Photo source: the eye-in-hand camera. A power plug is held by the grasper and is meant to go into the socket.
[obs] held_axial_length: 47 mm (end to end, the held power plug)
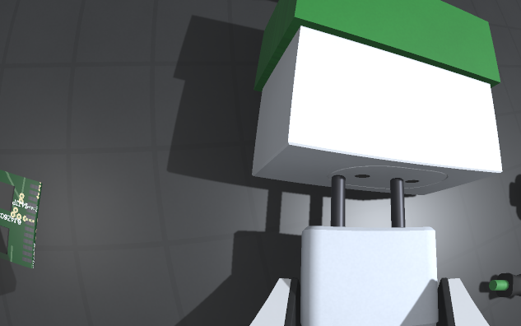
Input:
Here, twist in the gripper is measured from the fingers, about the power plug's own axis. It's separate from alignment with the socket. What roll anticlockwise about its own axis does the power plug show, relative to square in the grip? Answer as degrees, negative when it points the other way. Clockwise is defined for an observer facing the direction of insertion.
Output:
-14.1
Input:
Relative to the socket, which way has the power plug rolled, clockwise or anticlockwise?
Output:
Anticlockwise
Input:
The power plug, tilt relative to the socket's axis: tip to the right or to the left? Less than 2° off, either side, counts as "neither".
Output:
neither
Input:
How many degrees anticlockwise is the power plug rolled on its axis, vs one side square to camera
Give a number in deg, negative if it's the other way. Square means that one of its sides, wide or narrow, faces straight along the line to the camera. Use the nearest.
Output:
-14.0
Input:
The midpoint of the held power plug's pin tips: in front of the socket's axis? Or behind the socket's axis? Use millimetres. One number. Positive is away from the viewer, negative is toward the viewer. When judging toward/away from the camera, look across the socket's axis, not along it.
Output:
-3.4
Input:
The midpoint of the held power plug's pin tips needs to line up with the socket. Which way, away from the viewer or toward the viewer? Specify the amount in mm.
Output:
Away, 3.4 mm
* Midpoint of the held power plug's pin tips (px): (368,177)
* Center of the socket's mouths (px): (388,179)
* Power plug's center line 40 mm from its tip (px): (369,304)
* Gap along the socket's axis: 0.2 mm
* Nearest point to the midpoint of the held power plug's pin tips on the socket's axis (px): (388,179)
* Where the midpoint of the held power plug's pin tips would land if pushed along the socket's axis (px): (368,177)
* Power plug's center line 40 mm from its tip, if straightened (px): (368,304)
